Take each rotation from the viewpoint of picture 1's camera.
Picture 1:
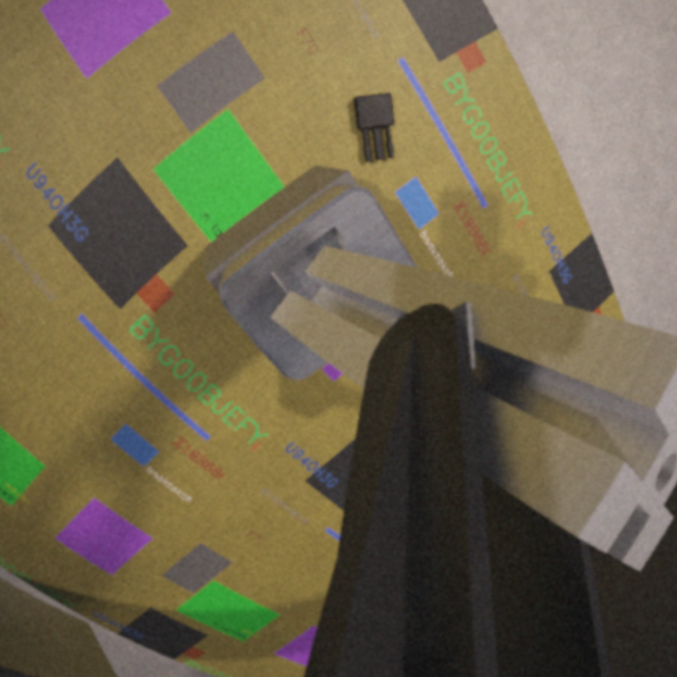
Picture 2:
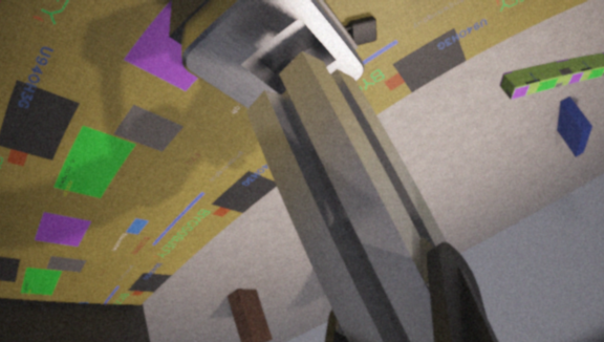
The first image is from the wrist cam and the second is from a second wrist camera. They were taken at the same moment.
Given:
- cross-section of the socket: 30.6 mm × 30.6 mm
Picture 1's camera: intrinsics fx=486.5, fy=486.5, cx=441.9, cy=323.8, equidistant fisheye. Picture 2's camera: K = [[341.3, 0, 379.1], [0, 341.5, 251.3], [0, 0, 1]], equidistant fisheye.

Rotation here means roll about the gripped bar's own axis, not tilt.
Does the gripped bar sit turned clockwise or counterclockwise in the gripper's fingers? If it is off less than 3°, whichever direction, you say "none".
none

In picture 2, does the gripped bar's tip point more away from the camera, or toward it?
away
